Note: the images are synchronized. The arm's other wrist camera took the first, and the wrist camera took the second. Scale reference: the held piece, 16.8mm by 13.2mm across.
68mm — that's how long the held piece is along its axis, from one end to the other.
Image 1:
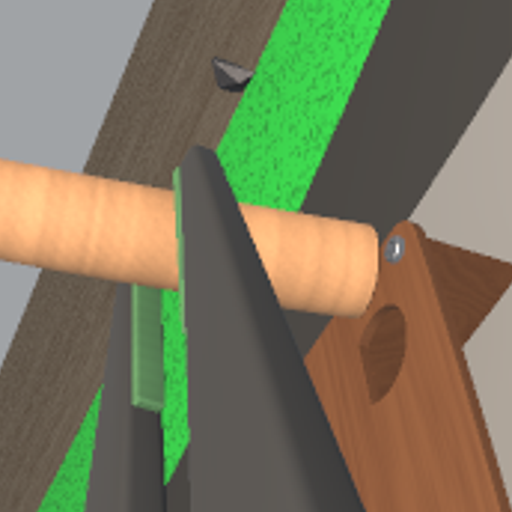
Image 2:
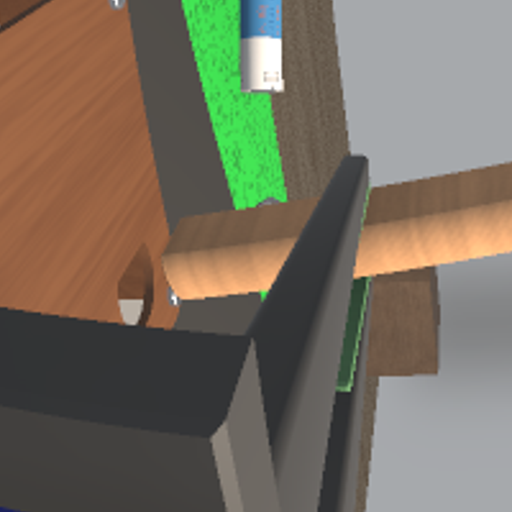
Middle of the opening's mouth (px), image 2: (136, 284)
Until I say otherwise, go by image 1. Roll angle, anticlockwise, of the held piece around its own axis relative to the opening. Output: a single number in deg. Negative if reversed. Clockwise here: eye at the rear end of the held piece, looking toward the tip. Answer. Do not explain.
1.2
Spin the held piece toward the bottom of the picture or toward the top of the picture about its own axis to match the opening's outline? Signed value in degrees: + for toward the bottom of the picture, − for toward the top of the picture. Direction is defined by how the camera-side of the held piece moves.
1.2
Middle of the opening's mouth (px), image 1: (379, 354)
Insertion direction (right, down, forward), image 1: [0.93, 0.31, 0.18]
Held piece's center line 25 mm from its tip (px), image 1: (223, 250)
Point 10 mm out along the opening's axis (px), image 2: (189, 286)
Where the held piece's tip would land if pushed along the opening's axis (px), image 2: (166, 256)
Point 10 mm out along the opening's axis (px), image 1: (326, 340)
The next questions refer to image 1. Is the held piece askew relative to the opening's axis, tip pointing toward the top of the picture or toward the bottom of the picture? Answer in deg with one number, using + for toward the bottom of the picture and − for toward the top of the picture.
-6.7
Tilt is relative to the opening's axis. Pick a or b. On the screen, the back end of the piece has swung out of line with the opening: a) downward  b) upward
a
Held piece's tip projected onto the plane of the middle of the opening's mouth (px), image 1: (374, 276)
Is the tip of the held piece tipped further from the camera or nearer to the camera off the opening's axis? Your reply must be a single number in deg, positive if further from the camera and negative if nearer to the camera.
-5.8
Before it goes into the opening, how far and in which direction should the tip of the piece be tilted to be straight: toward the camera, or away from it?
5.8° away from the camera
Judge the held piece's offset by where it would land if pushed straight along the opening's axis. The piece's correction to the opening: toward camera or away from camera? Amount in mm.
Toward camera, 9.9 mm.
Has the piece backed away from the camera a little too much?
Yes
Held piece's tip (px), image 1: (362, 272)
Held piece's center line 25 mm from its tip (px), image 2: (301, 239)
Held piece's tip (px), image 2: (178, 256)
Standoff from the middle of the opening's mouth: 2.4 mm
